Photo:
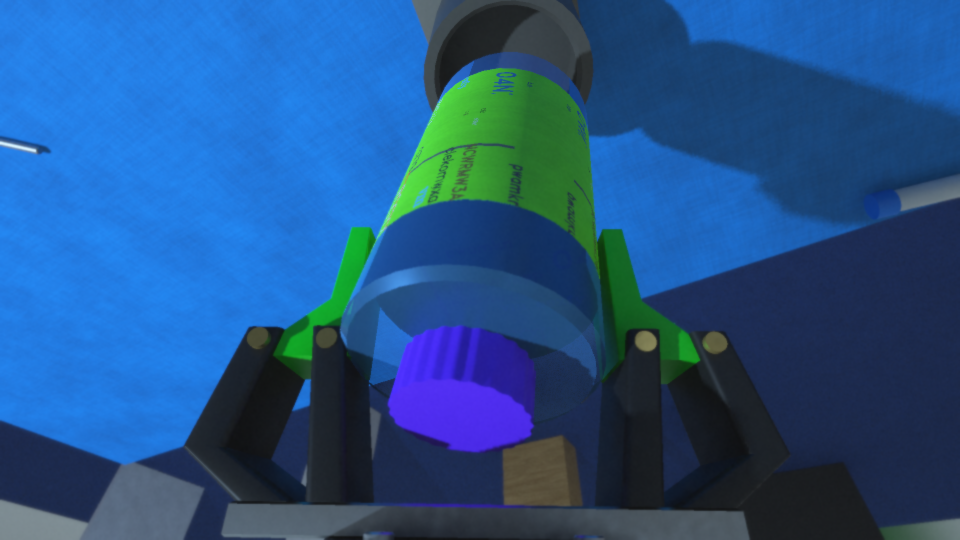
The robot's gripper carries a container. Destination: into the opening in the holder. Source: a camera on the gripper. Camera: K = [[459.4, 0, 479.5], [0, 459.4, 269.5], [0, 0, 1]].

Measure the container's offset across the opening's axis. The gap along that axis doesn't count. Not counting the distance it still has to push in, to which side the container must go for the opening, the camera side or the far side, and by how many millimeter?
To the camera side, 1 mm.
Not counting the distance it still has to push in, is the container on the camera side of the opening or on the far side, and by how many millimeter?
On the far side, 1 mm.
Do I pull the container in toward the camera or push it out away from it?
Pull it in toward the camera, 1 mm.
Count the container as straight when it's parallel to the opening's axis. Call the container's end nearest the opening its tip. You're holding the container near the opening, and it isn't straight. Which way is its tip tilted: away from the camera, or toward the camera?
away
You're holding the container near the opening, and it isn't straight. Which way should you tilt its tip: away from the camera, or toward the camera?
toward
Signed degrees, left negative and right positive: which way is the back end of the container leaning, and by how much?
-6°
